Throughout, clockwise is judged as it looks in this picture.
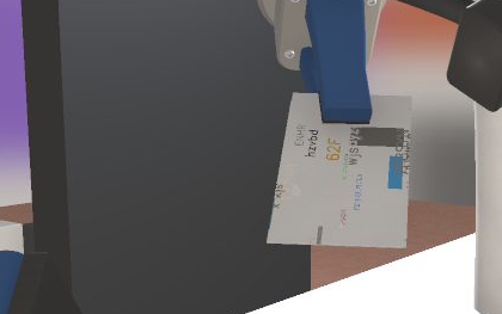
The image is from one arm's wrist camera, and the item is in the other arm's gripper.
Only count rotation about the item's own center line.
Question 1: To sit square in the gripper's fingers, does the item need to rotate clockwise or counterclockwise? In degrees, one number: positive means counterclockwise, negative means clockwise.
-10
